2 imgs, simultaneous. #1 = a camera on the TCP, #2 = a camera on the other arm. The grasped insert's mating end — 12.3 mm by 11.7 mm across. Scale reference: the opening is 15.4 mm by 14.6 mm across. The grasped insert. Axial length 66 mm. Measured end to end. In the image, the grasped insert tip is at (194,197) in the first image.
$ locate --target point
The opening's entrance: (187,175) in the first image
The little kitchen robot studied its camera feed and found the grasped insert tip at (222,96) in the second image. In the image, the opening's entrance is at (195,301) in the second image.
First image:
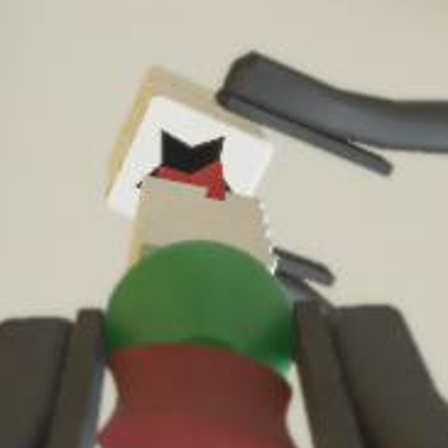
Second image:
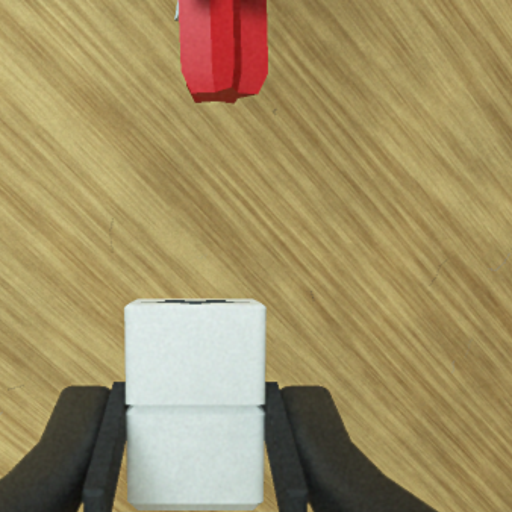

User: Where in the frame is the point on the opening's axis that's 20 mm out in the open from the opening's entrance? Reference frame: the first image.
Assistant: (194,212)

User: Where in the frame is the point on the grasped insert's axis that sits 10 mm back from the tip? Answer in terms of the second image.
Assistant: (219,20)

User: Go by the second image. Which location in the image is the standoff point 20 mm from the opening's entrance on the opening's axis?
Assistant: (195,155)

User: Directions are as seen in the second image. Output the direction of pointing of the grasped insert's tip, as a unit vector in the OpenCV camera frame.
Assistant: [0.04, 0.99, 0.13]

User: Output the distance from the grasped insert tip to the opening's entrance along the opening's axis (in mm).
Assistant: 28.2

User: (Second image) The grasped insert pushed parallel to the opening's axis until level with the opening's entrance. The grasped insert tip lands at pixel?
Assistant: (220,301)

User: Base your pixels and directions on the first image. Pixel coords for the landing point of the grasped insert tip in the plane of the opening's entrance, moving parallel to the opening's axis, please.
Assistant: (185,147)

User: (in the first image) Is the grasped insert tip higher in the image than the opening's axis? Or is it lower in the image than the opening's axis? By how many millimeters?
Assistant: 4.2 mm higher

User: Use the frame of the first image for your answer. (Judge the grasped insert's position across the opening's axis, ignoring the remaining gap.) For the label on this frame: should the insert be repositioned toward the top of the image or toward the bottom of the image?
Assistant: Bottom

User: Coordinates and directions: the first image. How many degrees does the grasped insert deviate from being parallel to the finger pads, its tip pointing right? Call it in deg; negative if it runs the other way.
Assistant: 0

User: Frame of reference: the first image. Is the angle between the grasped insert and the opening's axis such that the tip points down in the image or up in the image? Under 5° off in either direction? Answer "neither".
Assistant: neither

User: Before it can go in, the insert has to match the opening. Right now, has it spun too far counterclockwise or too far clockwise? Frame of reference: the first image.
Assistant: counterclockwise

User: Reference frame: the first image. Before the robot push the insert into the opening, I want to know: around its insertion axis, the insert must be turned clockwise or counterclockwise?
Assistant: Clockwise
